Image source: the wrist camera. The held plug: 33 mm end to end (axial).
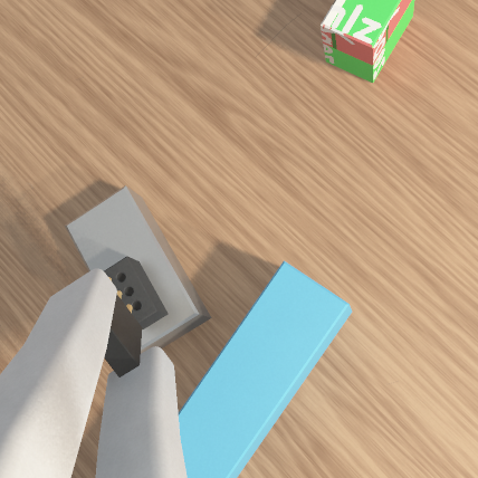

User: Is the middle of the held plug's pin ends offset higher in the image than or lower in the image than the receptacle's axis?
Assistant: lower
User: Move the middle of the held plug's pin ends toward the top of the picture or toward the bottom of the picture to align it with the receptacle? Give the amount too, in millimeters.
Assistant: up, 1.6 mm
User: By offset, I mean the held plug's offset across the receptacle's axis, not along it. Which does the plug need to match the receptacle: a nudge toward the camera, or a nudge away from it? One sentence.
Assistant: It needs a nudge away from the camera.
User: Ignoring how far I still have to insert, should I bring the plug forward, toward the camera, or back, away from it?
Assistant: I should bring it back.
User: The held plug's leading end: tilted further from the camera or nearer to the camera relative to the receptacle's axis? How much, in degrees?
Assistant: further, 24°
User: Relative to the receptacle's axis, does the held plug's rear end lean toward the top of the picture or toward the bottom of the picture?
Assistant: down
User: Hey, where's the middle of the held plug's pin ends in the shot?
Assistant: (118, 294)
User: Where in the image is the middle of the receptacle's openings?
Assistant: (128, 291)
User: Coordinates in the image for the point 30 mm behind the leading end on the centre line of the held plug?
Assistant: (111, 340)
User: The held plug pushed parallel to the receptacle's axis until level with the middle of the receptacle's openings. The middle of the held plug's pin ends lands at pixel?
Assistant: (132, 298)
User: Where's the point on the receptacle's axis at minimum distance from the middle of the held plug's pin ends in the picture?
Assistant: (114, 286)
